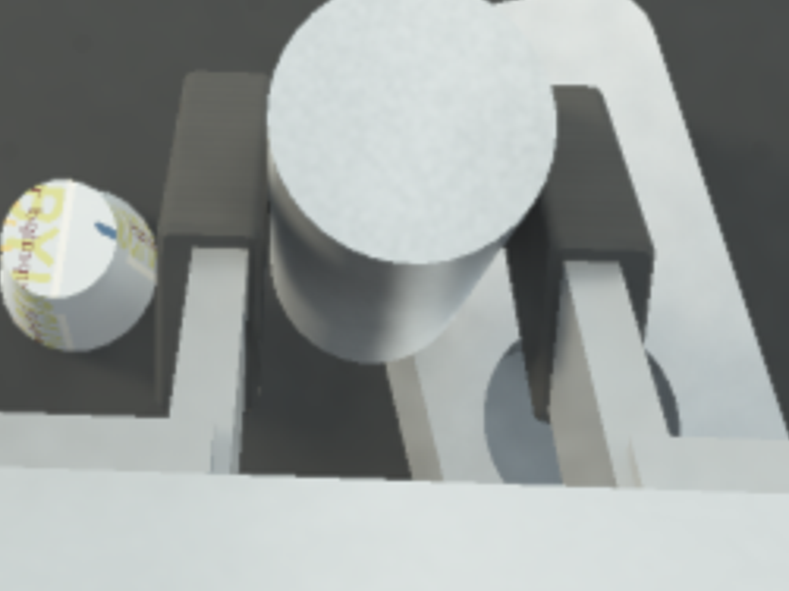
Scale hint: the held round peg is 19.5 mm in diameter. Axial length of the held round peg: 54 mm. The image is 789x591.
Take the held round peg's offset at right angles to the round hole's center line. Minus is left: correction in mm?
22.0 mm

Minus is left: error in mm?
-22.0 mm

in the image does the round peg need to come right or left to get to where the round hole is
right

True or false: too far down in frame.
False
